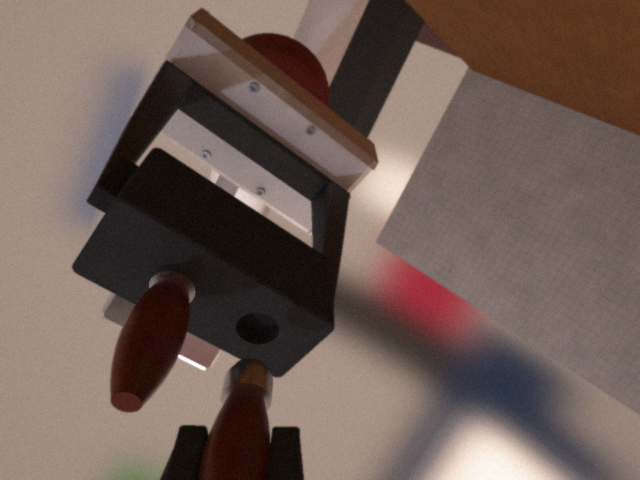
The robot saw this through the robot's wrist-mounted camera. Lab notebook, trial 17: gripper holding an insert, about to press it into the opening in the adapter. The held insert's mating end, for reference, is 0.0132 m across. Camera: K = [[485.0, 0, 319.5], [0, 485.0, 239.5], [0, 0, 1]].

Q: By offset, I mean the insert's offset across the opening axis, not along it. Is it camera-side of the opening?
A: Yes.
